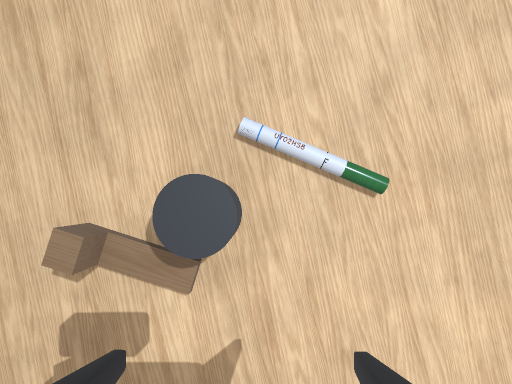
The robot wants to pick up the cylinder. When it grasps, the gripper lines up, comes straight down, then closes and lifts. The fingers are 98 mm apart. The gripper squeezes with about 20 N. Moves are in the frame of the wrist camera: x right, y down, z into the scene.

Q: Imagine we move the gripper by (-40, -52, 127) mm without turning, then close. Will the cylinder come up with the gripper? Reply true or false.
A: true

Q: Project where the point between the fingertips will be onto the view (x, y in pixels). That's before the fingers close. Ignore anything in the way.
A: (199, 216)

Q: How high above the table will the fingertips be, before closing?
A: 30 mm

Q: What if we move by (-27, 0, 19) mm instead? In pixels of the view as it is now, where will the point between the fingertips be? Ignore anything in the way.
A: (185, 339)

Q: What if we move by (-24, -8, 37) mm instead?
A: (198, 308)

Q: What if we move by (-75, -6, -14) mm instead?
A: (43, 362)
